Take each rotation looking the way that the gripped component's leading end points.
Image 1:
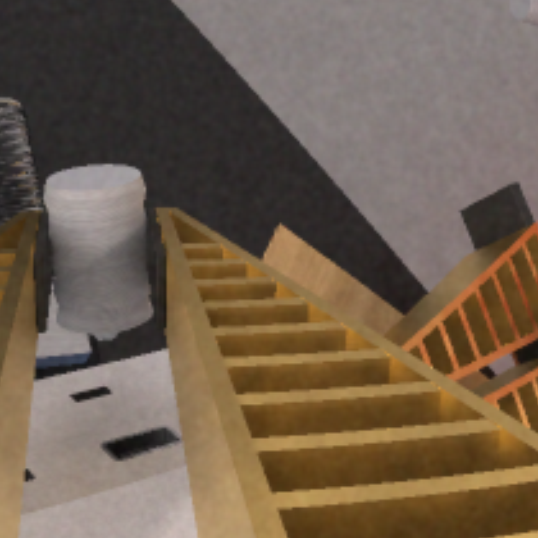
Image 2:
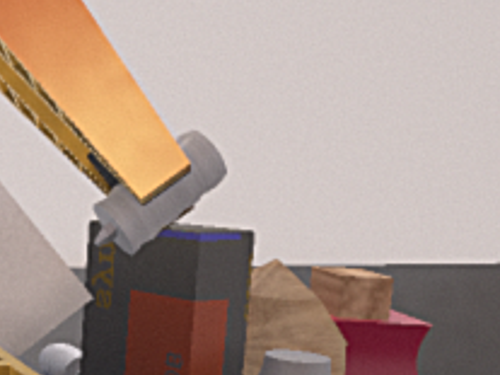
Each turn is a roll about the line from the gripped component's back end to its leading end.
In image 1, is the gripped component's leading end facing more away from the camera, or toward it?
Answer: Away
